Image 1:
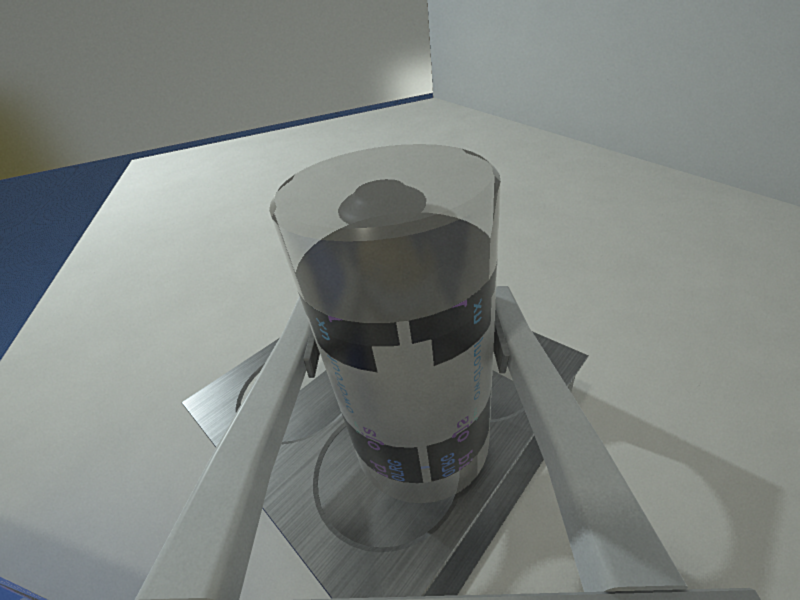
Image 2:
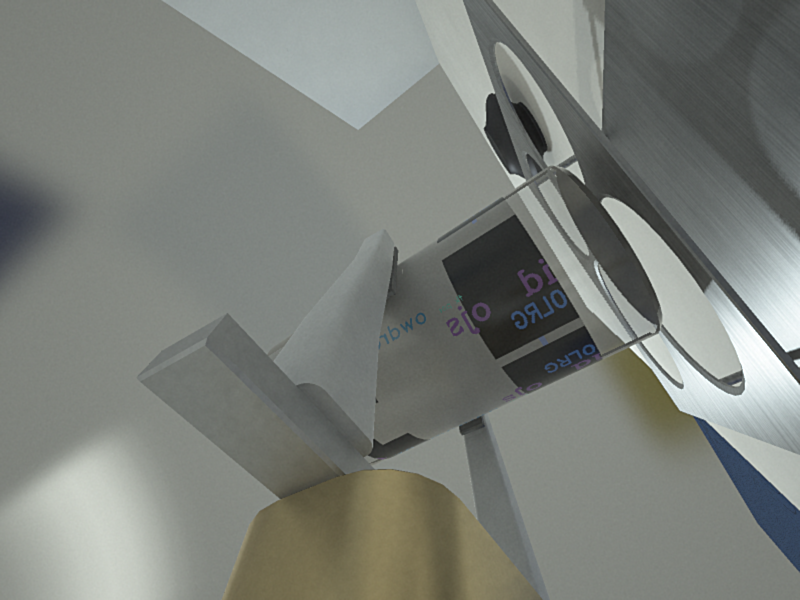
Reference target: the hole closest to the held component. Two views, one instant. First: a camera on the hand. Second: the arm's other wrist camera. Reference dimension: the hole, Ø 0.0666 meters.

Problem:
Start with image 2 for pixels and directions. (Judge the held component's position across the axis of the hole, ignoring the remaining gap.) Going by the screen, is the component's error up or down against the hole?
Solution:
The error is up on the screen.

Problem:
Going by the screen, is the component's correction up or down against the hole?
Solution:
The correction is down on the screen.

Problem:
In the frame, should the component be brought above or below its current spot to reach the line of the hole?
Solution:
Below

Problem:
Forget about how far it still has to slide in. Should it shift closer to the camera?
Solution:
No
